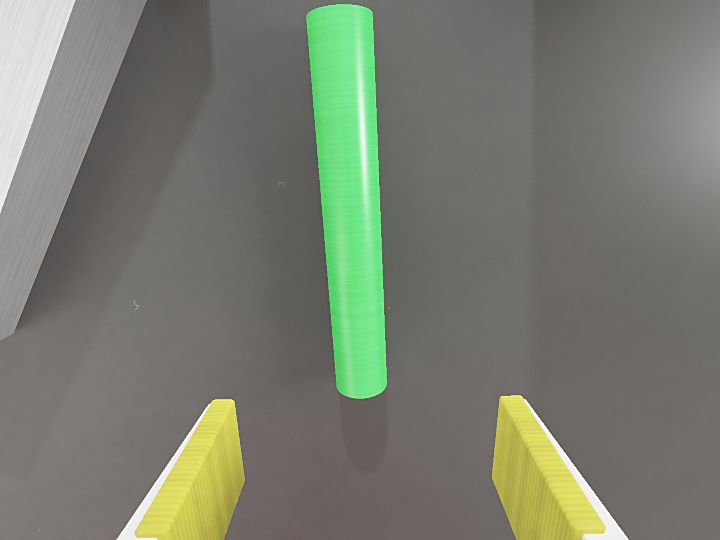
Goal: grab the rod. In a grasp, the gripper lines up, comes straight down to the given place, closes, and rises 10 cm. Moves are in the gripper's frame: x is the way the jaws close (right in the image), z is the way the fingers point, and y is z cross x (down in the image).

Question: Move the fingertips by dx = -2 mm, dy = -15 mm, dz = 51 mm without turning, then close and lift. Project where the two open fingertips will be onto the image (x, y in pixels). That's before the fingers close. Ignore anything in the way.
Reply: [271, 313] and [449, 311]

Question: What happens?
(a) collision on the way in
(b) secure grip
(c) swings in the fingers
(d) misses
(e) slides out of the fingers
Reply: b

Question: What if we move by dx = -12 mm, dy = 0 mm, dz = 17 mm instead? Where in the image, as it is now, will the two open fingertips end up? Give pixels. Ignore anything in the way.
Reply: [217, 402] and [437, 399]

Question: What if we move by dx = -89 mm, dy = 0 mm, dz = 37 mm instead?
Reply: [25, 371] and [213, 368]

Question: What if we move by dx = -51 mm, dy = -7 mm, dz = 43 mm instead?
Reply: [134, 343] and [318, 340]

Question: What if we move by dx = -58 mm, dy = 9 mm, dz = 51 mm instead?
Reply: [136, 369] and [305, 367]
